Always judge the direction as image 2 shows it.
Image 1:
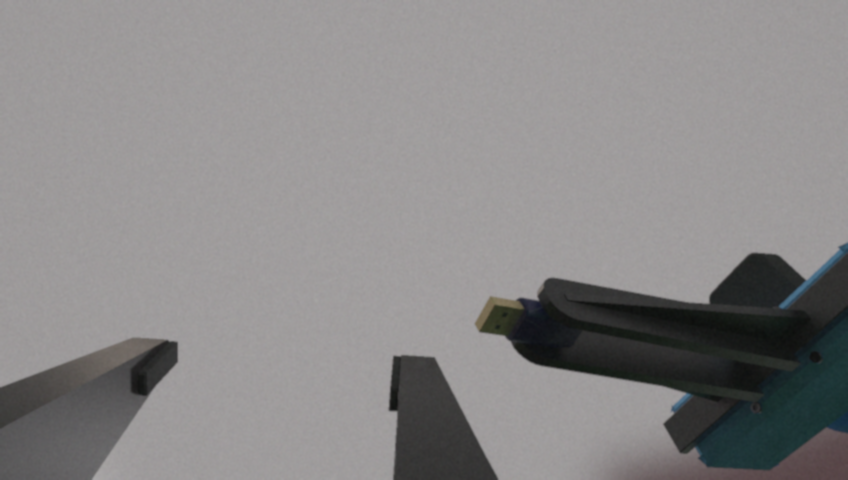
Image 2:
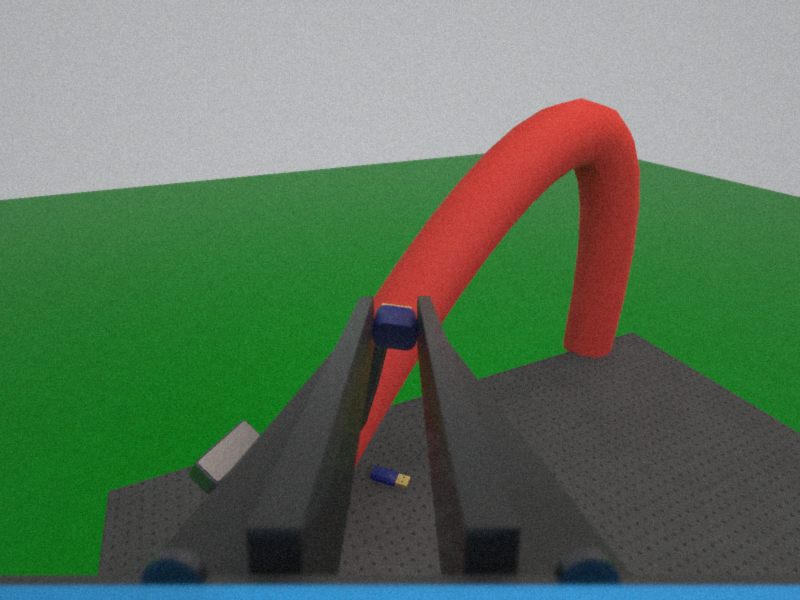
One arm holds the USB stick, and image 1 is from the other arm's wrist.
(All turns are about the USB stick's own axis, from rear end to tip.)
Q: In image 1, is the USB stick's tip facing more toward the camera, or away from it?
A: toward

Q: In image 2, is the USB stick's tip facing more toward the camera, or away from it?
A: away

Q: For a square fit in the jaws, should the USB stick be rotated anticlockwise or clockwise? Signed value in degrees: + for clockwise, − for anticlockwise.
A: -8

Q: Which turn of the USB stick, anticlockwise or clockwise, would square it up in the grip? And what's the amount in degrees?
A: anticlockwise, 8°
